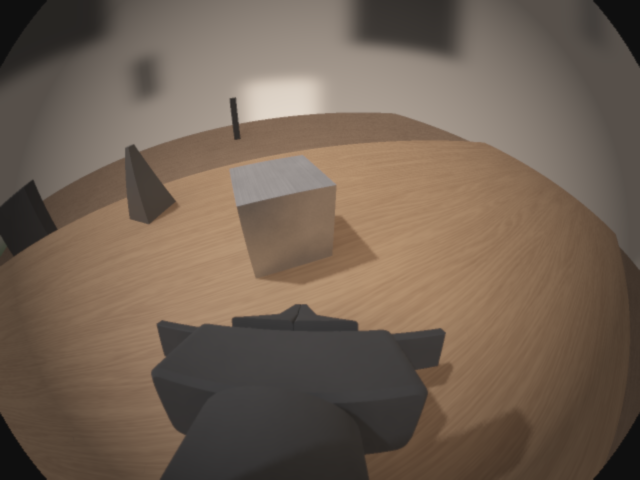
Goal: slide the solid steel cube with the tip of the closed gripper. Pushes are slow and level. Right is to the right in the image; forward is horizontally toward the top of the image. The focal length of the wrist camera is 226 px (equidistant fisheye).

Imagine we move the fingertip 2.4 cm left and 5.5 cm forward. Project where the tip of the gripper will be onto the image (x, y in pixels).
[274, 251]

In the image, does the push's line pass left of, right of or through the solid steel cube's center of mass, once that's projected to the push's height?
Left of it

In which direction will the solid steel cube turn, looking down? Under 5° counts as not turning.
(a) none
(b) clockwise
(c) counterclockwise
b

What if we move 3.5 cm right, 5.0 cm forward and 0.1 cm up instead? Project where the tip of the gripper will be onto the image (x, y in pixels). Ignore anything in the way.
[351, 256]

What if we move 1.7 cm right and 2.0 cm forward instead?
[329, 288]

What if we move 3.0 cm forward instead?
[303, 277]
